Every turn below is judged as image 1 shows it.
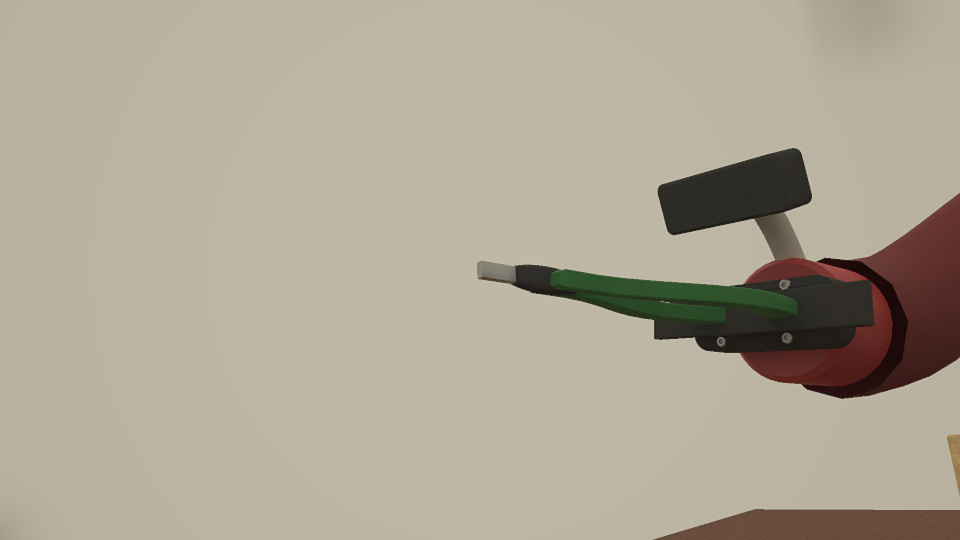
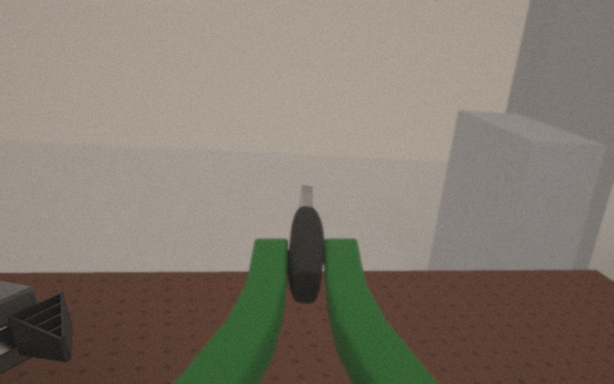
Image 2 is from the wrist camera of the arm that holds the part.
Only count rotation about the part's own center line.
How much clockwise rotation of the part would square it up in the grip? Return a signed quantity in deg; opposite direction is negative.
+6.1
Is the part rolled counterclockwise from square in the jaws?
Yes
